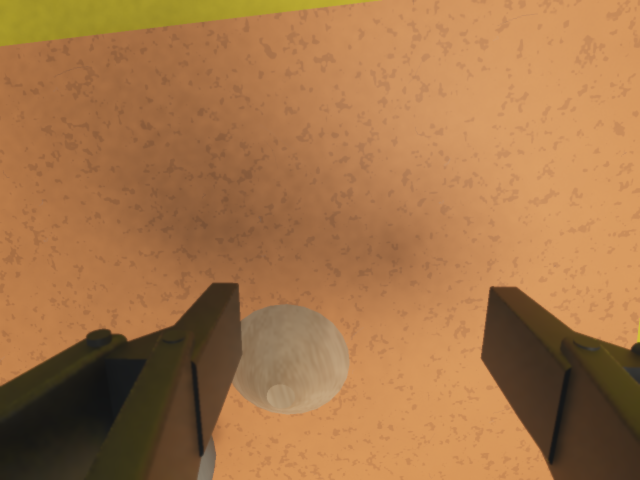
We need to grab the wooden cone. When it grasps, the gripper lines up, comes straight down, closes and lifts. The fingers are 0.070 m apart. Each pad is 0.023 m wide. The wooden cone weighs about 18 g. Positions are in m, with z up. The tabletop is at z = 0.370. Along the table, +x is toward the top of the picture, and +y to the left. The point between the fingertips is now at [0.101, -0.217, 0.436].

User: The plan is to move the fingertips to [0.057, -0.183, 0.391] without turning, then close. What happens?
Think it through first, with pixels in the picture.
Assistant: Open fingertips: [188, 364] and [353, 367]
Their height above the table: 0.021 m
Way in: clear.
The fingers overlap it by 0.006 m from their tips.
They meet a corner or a slope.
That's too steep for friction to hold.
Answer: It slips out of the fingers as they lift.
